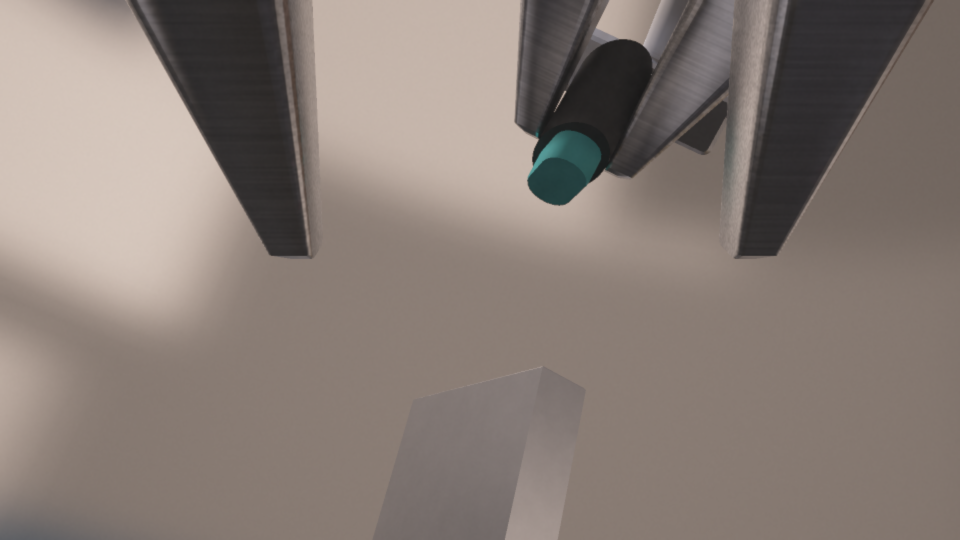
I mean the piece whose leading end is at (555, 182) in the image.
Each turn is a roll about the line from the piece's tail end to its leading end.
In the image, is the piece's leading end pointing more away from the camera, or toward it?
Toward
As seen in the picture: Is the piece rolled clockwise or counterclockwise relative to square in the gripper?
Clockwise
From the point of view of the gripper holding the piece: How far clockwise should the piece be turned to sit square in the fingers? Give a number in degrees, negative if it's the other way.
13
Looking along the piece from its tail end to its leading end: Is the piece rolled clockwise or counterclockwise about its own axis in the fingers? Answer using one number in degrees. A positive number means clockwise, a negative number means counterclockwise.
-13
